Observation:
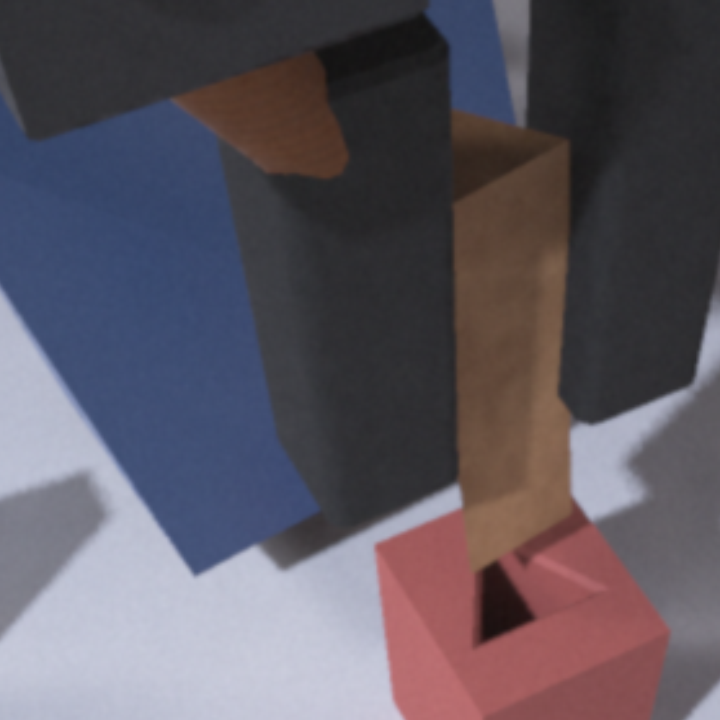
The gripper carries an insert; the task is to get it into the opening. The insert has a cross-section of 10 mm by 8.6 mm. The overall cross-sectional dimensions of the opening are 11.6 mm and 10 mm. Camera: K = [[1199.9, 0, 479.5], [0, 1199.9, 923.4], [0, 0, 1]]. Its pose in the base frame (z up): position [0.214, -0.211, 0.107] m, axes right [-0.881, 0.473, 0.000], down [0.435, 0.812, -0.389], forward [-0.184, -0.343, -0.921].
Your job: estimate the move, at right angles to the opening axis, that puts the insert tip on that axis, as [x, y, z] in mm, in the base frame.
[0.0, 3.3, 0.0]

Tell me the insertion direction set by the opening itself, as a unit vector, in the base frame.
[0.00, 0.00, -1.00]

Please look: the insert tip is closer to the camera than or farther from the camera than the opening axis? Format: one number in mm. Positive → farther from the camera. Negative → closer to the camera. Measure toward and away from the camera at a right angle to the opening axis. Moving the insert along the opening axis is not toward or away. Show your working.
Tip at [501, 521], opening at [519, 586]
Gap along the axis ≈ 4.7 mm
Pushed straight in, it lands at [501, 559]
Its miss has a component of 27.1 px farther from the camera
Scale that way ≈ 9.4 px/mm
Offset = 27.1 / 9.4 = 2.9 mm
Answer: 2.9

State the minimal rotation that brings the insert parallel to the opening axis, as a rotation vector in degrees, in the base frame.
[0, -5, 0]

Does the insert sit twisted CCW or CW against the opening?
It sits twisted 5° CCW.

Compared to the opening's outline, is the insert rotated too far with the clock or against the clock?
against

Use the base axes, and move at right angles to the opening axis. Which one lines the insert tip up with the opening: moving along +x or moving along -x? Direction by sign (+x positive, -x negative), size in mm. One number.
0.0

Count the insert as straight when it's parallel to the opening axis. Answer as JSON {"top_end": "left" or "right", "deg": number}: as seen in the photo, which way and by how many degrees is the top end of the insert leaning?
{"top_end": "left", "deg": 4}

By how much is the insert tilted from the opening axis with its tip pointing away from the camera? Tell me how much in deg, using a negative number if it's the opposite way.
3
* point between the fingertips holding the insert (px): [489, 409]
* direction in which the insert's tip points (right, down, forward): [0.08, 0.35, 0.93]
